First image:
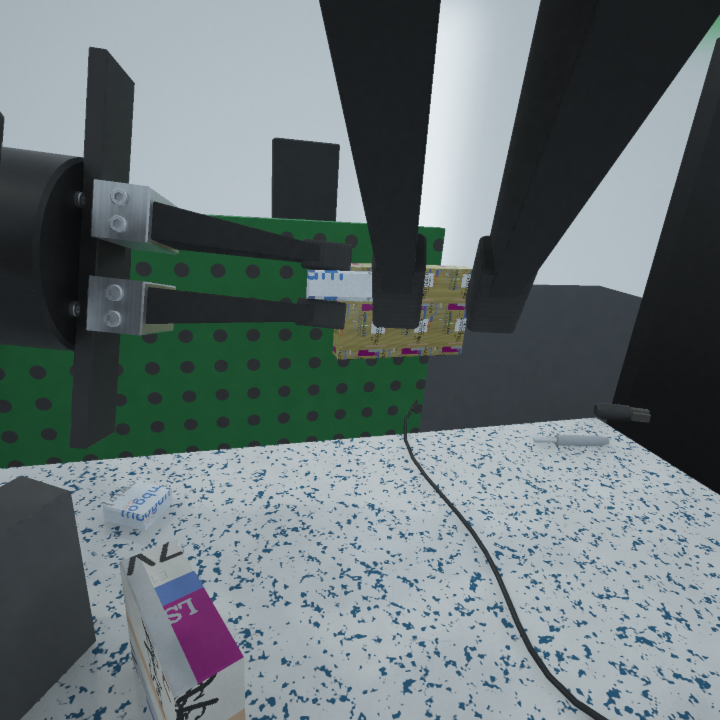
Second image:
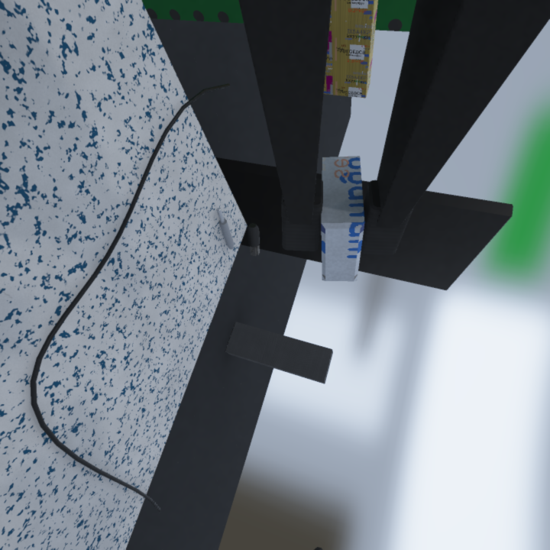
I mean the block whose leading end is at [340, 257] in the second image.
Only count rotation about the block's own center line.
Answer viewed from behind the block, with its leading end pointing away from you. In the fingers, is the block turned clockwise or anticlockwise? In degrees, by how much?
5° clockwise

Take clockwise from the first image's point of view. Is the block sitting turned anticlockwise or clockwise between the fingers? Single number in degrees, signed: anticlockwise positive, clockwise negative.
5

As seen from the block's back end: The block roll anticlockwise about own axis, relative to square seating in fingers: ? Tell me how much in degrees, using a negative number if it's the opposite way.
-5

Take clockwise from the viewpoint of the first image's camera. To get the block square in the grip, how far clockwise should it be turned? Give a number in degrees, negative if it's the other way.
5
